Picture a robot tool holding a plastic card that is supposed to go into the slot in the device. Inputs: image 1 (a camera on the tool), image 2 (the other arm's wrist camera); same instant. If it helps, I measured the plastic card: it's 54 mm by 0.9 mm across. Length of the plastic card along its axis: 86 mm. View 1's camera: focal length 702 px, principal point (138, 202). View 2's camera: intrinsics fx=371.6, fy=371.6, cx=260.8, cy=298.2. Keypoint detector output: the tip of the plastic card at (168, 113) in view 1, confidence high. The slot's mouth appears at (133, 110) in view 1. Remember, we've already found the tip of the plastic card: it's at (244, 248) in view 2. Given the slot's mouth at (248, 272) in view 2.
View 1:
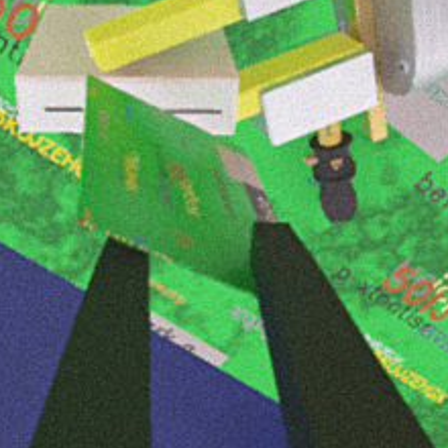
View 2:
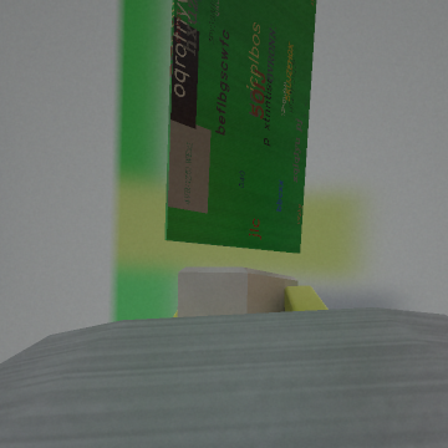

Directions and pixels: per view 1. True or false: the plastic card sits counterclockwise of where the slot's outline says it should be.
False.

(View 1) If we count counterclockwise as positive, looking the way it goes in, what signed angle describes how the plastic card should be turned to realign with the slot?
27.0°

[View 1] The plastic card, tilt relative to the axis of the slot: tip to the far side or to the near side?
Far side

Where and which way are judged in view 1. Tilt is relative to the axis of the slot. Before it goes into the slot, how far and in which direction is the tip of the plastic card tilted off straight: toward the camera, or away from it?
2.6° away from the camera

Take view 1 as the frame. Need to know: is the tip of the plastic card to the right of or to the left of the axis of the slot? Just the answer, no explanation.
Right

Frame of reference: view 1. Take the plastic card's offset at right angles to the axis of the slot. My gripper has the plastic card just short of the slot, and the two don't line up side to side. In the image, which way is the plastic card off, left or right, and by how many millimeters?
Right, 11 mm

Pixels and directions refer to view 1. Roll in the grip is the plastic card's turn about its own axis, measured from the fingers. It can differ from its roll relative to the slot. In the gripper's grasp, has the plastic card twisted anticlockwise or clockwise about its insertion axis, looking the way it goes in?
Clockwise

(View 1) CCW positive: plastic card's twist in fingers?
-26.9°

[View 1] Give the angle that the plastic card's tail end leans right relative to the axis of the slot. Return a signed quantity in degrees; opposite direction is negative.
3.2

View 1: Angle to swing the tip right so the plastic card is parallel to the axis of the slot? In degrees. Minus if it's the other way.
3.2

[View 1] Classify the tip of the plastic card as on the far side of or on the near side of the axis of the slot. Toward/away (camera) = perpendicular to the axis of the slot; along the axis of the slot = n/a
Near side
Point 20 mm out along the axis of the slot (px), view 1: (132, 138)
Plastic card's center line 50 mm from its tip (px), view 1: (186, 189)
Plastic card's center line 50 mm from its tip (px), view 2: (253, 71)
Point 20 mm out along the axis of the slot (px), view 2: (249, 211)
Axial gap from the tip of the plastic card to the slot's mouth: 7 mm
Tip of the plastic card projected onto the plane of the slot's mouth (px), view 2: (243, 271)
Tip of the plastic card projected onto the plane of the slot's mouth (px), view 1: (168, 104)

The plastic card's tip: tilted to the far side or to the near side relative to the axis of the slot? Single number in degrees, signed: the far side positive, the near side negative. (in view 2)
3.8

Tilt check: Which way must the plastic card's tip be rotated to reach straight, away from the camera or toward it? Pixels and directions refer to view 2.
The tip must be rotated 3.8° toward the camera.
